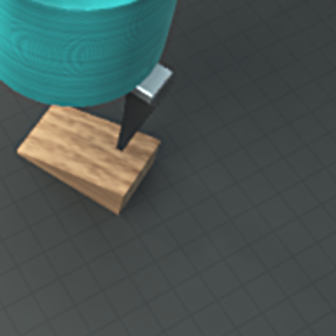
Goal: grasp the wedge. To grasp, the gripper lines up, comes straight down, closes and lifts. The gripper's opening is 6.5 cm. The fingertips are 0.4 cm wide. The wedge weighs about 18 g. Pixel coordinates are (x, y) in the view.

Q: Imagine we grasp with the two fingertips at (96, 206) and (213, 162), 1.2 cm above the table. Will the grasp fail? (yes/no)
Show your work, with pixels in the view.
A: Way in: clear.
The fingers overlap it by 1.2 cm from their tips.
They only catch its edge, so the first finger pushes it aside.
Answer: yes
